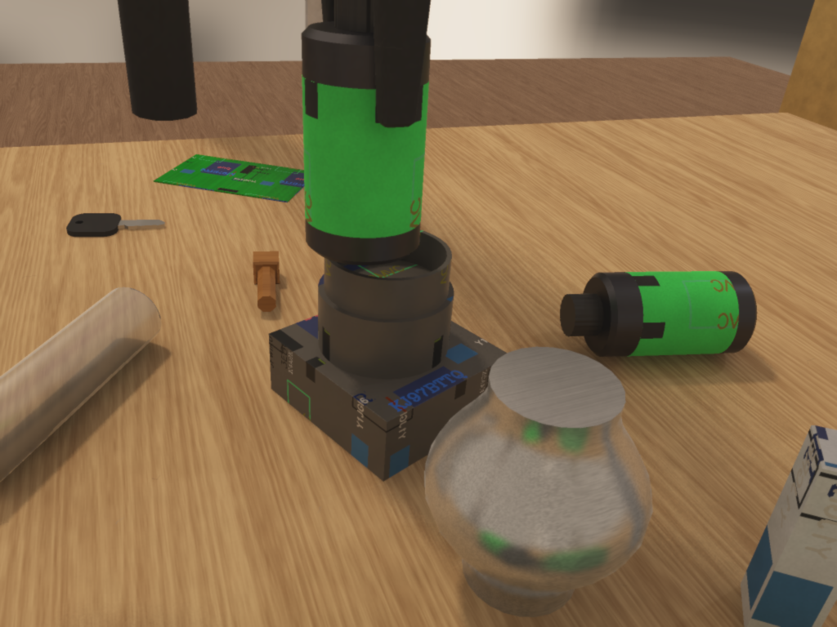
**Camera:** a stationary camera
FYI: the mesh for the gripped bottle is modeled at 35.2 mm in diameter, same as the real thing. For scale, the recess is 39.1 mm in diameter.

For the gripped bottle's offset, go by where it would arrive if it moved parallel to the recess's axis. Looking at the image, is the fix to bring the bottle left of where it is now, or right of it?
The fix is to bring it right.
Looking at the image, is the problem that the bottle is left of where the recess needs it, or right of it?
It's left of it.
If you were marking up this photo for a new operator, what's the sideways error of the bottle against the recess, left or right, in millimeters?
Left, 8.3 mm
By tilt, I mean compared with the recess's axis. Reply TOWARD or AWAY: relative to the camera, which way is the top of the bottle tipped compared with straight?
AWAY
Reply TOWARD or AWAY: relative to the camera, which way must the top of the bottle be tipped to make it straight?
TOWARD
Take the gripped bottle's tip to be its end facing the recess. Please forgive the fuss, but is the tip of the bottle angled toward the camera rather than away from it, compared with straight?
Yes
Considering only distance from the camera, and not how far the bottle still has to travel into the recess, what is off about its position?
It is too close to the camera
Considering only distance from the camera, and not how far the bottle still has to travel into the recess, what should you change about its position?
Move it farther from the camera
